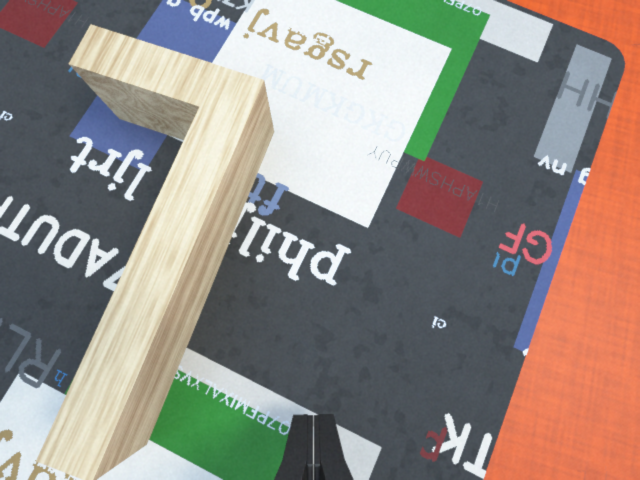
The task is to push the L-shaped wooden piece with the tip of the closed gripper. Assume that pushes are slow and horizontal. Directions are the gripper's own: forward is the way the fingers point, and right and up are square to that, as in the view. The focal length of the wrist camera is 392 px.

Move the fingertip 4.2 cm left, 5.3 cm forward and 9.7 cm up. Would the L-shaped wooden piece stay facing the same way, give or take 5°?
No.

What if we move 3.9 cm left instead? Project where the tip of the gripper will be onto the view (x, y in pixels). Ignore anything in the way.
(182, 429)

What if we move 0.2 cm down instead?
(313, 433)
